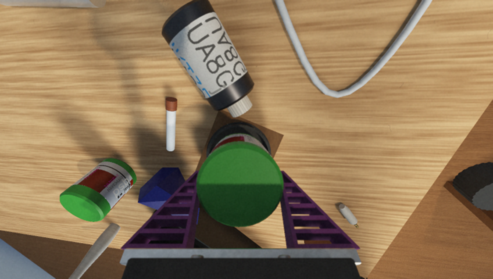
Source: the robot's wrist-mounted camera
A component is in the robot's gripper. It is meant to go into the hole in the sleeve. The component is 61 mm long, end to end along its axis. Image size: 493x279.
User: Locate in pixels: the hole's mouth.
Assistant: (238, 157)
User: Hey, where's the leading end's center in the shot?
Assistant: (239, 160)
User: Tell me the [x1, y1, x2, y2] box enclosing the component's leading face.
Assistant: [213, 135, 264, 184]
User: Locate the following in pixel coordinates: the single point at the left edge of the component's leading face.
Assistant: (213, 160)
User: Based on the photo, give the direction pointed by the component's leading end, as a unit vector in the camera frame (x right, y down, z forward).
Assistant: [0.00, -0.14, 0.99]
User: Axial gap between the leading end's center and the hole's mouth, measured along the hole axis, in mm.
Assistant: Unclear from nearly end-on: about 0 to 15 mm. A look from the side would settle it.
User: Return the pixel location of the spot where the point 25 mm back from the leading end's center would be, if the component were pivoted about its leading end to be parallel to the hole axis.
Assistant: (239, 168)
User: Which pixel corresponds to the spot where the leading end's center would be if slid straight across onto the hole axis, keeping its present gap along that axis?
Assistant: (238, 157)
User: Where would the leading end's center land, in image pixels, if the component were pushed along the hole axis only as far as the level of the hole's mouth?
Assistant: (239, 159)
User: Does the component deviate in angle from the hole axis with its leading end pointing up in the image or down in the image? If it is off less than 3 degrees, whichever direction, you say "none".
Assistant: none
